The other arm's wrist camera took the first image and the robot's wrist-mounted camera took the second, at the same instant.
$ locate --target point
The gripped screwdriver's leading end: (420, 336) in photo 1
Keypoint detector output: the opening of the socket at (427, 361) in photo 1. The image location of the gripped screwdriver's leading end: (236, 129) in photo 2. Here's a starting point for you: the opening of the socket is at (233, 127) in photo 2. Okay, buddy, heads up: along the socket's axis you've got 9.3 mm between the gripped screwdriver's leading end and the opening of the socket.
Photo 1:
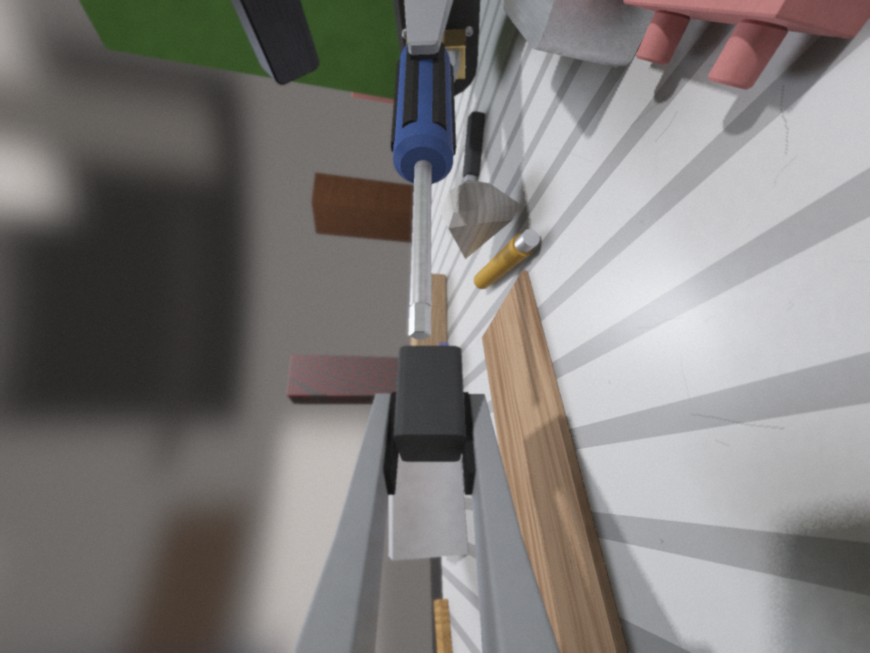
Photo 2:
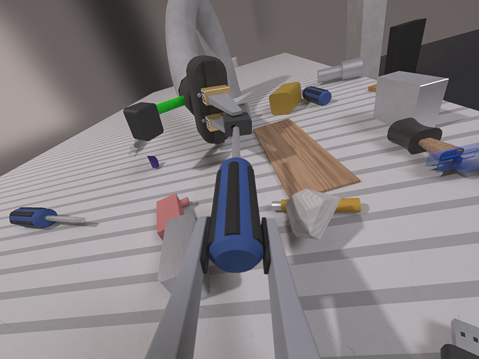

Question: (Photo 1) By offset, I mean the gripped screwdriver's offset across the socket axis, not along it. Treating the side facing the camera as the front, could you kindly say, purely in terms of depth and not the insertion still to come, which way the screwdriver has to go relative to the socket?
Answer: Toward the front

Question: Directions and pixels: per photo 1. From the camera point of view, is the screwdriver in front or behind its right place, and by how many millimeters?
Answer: Behind, 2 mm

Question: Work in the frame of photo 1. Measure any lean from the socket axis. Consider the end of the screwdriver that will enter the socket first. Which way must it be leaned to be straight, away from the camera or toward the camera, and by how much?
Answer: Toward the camera, 7°

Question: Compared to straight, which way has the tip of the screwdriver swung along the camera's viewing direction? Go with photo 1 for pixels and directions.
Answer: Away from the camera

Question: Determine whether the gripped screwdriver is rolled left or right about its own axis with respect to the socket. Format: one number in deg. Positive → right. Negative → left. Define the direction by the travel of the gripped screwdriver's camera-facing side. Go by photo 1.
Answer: -3

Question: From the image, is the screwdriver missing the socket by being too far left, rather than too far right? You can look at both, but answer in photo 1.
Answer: Yes

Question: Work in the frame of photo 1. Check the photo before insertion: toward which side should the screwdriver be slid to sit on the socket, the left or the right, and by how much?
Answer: The right, 2 mm
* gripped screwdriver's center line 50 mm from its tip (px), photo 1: (422, 210)
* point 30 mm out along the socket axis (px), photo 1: (428, 280)
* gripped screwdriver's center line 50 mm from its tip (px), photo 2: (236, 154)
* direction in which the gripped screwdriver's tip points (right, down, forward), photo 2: [-0.01, -0.60, 0.80]
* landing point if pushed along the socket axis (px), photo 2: (235, 125)
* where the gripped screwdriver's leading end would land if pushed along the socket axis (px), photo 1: (419, 363)
